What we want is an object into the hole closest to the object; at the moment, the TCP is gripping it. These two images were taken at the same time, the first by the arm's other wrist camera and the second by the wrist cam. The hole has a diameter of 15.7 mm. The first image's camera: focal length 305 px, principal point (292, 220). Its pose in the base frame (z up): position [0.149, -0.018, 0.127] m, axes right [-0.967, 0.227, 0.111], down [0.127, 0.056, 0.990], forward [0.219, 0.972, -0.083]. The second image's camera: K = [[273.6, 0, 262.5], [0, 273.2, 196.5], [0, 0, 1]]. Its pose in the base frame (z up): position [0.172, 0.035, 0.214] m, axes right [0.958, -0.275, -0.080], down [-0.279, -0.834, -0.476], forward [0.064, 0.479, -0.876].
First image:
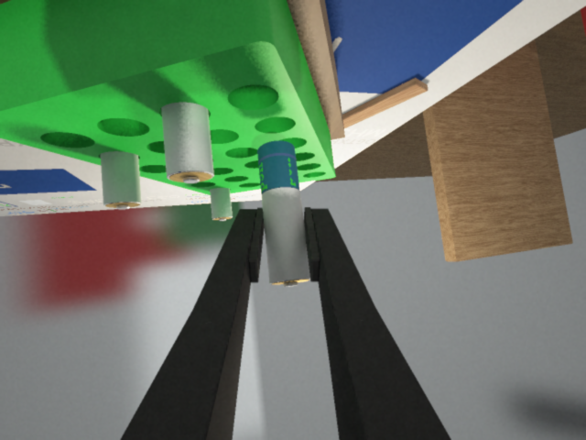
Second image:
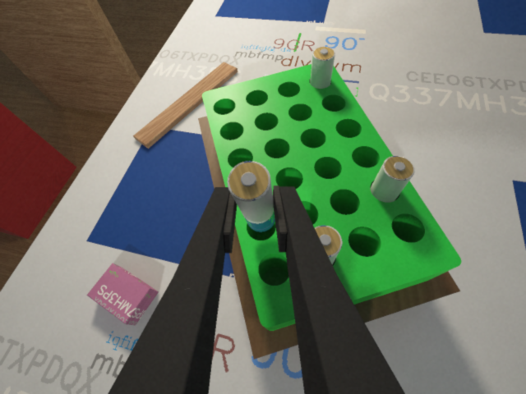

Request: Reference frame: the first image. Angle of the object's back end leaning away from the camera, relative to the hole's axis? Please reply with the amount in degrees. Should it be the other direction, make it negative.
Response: -10

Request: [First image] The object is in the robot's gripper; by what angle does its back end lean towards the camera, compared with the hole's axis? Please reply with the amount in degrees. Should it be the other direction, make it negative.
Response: 10

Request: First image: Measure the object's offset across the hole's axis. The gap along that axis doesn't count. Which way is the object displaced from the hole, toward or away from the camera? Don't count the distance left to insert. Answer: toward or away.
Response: away
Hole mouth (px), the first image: (275, 125)
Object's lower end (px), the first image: (276, 149)
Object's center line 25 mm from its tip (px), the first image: (282, 212)
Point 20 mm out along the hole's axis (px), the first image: (280, 177)
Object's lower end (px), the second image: (261, 217)
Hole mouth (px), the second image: (261, 226)
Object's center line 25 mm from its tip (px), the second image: (256, 203)
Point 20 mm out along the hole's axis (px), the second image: (257, 209)
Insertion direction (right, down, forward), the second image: [0.08, 0.48, 0.88]
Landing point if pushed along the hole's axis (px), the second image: (262, 224)
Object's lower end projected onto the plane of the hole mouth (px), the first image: (273, 126)

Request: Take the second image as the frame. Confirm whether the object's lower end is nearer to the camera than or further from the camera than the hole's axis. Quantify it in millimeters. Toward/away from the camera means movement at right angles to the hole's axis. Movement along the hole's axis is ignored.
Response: Further, 0.8 mm

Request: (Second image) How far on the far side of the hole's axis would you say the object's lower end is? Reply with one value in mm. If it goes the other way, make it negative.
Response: 0.8
